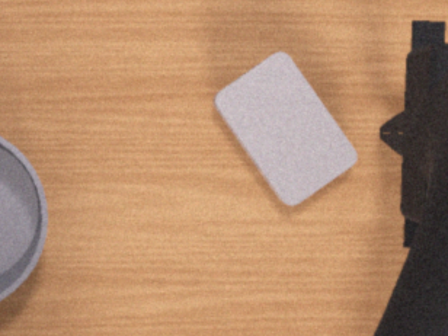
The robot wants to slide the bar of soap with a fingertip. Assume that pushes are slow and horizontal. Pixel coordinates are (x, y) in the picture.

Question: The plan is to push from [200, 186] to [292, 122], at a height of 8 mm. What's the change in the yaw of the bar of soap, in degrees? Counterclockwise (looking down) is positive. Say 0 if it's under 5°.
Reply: 0
